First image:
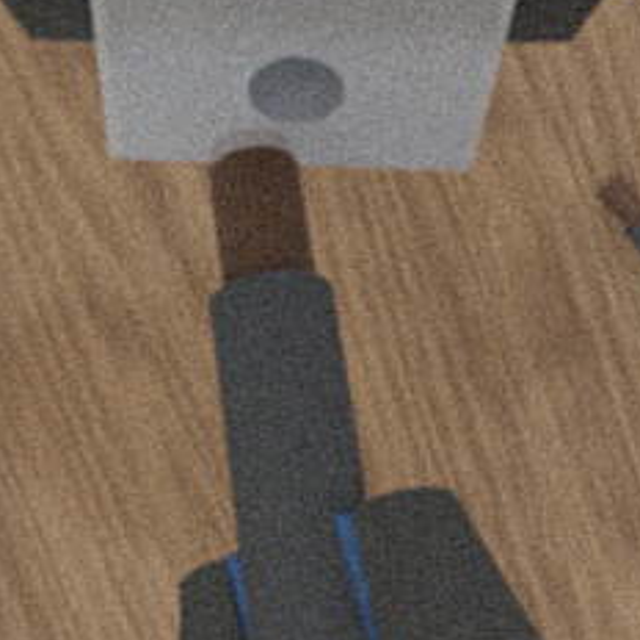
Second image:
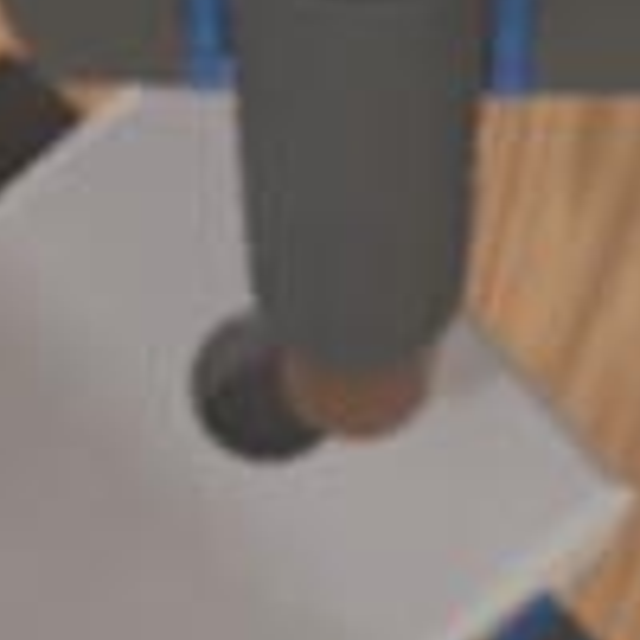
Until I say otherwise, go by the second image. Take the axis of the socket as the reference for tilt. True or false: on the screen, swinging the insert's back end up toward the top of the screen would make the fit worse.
True

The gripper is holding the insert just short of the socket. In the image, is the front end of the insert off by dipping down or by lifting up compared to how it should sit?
down

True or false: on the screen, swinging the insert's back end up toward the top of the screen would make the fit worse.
True

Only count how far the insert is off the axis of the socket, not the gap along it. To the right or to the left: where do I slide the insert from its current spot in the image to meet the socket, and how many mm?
To the left, 4.3 mm

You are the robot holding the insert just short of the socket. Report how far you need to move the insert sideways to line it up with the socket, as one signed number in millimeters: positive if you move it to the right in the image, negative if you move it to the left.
-4.3 mm
